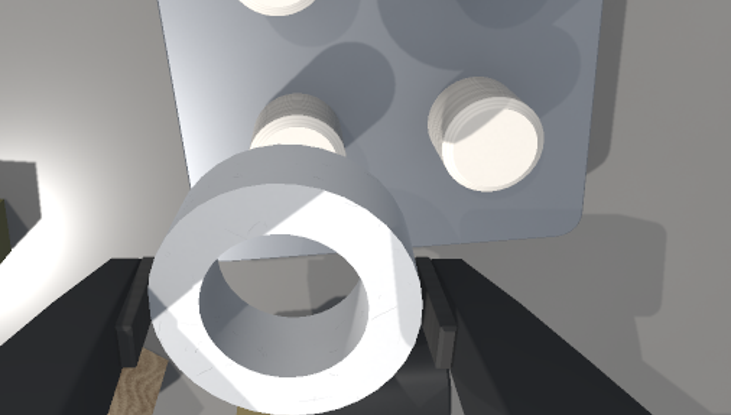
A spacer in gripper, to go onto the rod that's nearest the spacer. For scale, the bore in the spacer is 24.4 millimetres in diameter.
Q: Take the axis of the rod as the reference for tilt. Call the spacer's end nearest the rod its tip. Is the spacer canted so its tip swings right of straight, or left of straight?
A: Right

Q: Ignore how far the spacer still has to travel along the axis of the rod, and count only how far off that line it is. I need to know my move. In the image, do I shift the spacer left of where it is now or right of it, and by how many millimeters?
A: Right of it, 1 mm

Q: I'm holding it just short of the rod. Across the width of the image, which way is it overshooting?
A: To the left.

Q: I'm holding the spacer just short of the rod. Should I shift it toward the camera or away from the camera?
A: I should shift it toward the camera.

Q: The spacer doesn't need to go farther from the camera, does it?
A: No, it doesn't.

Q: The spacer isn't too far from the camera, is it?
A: Yes, it is.
